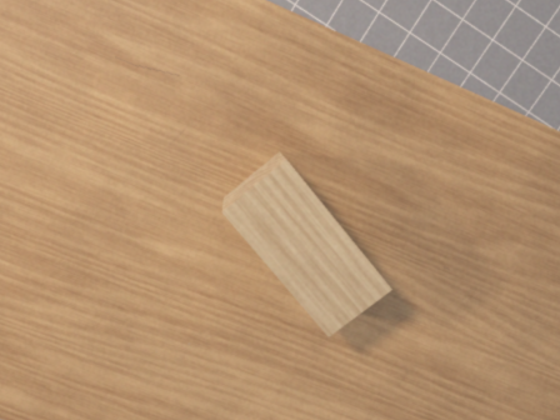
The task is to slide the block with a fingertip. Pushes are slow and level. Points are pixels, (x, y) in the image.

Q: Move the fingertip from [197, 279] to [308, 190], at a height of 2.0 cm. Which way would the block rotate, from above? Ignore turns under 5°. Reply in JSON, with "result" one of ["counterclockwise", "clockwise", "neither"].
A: {"result": "clockwise"}
